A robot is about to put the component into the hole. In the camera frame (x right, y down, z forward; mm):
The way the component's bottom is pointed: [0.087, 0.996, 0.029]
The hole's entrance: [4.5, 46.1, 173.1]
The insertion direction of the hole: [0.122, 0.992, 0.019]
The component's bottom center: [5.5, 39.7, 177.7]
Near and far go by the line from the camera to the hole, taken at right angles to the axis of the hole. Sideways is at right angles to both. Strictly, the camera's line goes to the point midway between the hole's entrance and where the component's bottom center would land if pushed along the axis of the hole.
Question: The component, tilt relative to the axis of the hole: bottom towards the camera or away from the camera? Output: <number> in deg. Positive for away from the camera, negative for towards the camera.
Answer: 1
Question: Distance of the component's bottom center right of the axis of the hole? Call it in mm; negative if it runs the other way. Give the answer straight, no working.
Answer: 2
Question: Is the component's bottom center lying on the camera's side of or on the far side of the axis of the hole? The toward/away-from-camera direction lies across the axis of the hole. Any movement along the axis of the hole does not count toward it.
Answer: Far side
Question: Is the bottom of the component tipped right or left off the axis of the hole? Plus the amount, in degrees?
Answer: Left, 2°
